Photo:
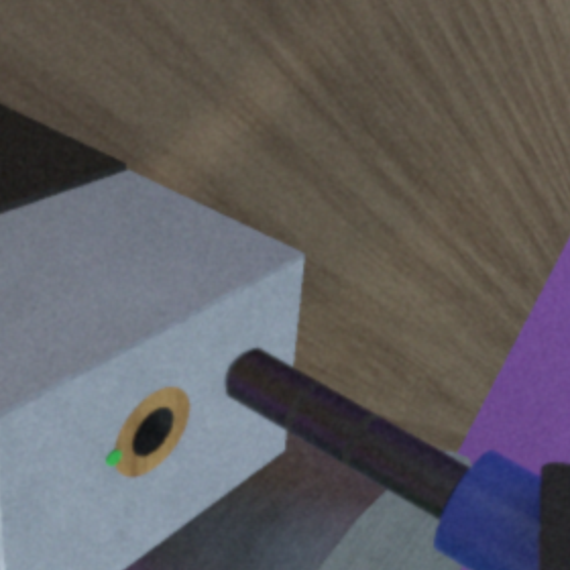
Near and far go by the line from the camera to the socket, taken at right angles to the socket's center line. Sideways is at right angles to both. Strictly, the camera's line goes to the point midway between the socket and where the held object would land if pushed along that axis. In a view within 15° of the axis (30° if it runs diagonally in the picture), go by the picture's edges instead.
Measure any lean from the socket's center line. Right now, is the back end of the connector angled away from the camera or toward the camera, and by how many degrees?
Away from the camera, 4 degrees
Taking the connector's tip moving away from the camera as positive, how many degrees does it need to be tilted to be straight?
4°
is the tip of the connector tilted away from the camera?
no
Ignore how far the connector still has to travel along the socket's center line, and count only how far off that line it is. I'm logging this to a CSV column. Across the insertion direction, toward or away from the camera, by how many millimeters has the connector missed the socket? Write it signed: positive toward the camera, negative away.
8.4
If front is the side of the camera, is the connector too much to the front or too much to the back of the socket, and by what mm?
Too much to the front, 8.4 mm.
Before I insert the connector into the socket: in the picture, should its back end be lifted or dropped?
Lifted
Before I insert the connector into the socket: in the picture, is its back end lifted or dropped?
Dropped
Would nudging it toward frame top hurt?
Yes
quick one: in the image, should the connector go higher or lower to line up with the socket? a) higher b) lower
b
